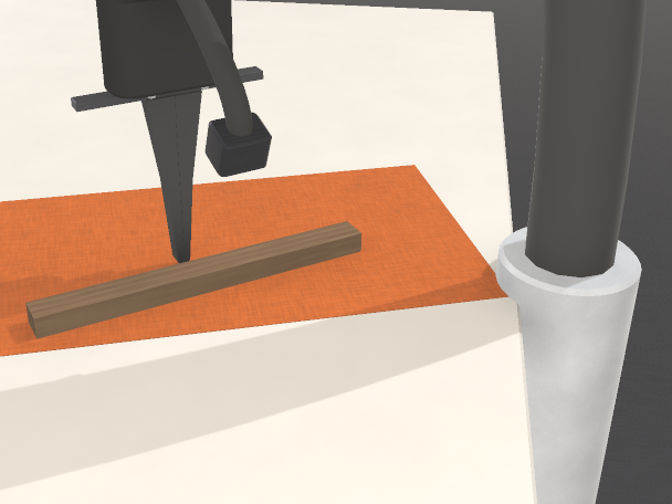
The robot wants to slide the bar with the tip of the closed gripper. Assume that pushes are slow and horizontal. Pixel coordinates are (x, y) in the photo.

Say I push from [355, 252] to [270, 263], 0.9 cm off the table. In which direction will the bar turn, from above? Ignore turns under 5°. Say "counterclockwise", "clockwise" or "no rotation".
no rotation

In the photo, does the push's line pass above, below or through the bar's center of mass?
Through it

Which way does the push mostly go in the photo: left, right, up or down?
left
